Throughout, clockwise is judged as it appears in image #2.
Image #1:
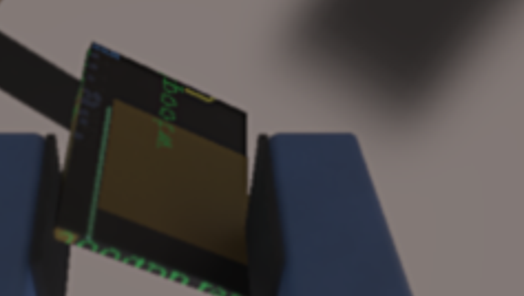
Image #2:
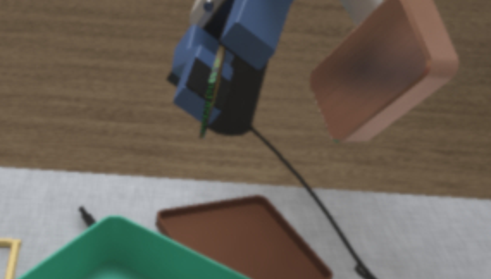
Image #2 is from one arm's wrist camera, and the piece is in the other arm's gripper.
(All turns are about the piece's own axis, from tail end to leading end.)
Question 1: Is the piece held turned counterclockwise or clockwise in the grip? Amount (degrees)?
28° counterclockwise
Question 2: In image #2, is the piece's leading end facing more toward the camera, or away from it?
Toward
